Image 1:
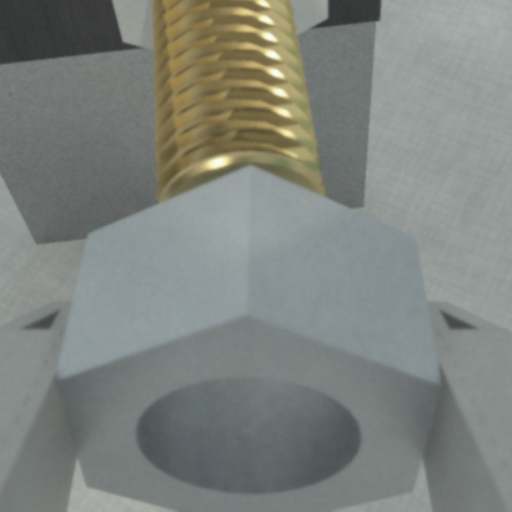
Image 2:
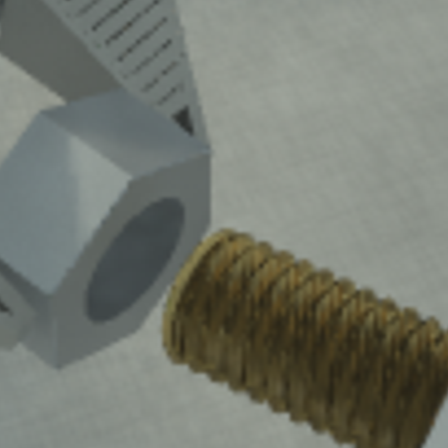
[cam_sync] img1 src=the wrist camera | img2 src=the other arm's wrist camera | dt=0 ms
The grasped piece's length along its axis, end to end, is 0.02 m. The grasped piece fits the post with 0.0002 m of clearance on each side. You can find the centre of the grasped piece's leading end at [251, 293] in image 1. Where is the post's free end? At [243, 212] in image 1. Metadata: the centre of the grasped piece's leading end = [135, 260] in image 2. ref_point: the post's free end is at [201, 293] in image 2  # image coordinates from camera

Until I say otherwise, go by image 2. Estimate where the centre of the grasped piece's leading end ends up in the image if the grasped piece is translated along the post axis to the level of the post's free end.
[201, 290]
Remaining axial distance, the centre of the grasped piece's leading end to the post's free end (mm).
13.1 mm
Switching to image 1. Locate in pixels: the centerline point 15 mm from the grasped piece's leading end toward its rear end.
[249, 397]
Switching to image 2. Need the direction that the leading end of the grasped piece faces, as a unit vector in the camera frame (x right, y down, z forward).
[0.78, 0.50, -0.37]
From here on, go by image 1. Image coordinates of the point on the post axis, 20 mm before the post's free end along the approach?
[256, 344]
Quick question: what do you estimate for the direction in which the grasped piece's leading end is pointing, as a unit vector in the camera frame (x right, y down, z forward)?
[0.02, -0.68, 0.74]
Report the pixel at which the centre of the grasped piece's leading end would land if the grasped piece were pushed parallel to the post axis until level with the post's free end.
[242, 209]
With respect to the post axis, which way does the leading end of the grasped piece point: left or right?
right
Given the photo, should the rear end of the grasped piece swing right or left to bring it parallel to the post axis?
right
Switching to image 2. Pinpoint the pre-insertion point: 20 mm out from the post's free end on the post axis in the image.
[103, 247]
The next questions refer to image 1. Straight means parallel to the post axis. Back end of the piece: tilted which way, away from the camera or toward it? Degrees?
Toward the camera, 9°
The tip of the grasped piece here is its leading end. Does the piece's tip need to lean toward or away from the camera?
It needs to lean toward the camera.
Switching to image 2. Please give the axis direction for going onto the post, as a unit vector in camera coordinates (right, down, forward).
[0.84, 0.33, -0.43]
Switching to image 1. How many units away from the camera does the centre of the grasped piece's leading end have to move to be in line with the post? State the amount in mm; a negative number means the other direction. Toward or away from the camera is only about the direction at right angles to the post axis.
0.6
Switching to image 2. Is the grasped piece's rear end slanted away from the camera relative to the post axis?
no
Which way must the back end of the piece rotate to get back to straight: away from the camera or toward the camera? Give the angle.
Away from the camera, 5°
